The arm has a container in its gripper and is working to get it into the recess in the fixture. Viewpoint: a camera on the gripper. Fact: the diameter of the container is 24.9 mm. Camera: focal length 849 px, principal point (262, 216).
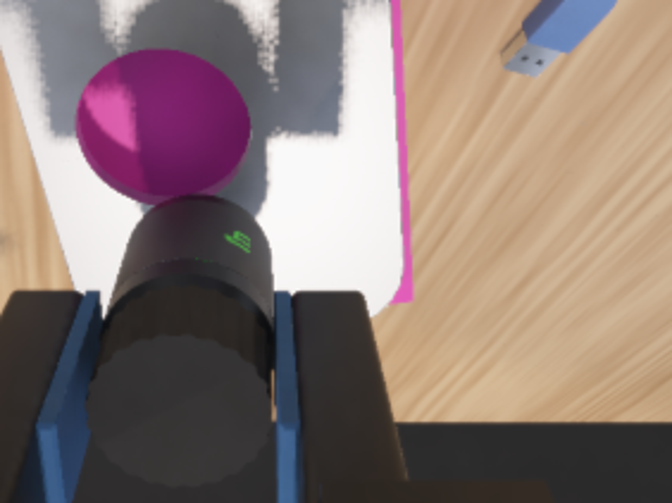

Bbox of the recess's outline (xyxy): [75, 48, 251, 206]
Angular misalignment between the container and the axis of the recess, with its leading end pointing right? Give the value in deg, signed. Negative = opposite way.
+1
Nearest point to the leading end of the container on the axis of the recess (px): (157, 165)
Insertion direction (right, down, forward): [-0.01, -0.53, 0.85]
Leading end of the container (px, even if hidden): (199, 256)
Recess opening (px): (163, 131)
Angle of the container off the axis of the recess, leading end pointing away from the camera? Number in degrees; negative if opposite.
+7
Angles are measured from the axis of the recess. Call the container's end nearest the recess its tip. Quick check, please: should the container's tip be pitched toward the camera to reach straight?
Yes
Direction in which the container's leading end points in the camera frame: [-0.01, -0.42, 0.91]
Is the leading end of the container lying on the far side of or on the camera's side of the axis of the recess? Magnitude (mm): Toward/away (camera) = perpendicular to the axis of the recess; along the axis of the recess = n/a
Far side, 16.5 mm
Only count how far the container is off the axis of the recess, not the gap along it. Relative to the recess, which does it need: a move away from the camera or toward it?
toward
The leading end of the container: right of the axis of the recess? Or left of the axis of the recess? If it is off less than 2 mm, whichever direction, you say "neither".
Right
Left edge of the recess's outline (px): (75, 119)
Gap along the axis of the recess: 12.0 mm
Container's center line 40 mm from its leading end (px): (181, 399)
